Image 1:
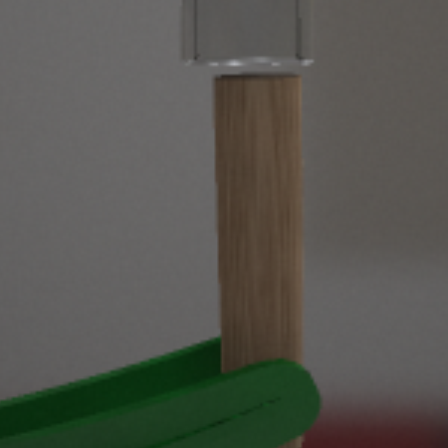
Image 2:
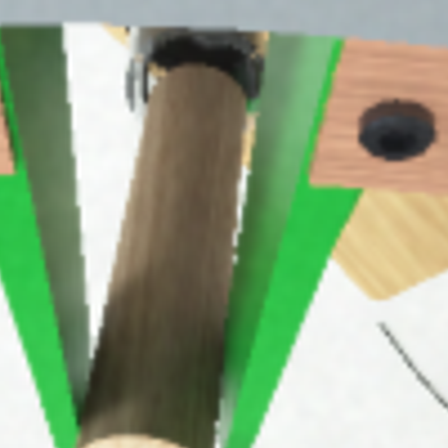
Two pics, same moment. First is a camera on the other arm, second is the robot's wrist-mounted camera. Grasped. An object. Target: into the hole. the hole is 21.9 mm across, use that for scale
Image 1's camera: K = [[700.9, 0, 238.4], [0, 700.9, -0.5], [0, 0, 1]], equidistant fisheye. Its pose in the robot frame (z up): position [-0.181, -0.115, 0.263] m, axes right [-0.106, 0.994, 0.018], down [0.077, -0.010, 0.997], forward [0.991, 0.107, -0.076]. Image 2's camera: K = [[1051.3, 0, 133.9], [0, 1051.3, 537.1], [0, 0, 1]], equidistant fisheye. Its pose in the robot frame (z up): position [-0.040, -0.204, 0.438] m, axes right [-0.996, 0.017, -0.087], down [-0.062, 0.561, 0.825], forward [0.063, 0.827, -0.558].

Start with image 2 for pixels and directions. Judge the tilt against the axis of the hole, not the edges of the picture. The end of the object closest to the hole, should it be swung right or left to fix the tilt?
It should be swung left.

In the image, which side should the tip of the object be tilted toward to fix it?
Left

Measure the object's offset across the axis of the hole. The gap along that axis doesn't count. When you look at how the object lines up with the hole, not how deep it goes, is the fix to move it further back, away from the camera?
No

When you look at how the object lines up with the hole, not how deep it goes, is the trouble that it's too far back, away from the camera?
Yes

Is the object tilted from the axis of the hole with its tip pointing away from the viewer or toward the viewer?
toward
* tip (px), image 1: x=257, y=76
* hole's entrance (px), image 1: x=247, y=63
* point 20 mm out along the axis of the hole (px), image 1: x=247, y=158
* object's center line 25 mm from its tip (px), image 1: x=259, y=192
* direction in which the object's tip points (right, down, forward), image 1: [-0.02, -1.00, 0.04]
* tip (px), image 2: x=197, y=106
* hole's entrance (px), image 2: x=198, y=90
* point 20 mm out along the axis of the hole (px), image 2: x=199, y=146
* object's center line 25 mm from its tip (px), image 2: x=185, y=184
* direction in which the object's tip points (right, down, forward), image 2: [0.12, -0.83, 0.55]
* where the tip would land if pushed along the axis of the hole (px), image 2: x=197, y=98
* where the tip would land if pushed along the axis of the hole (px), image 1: x=257, y=63
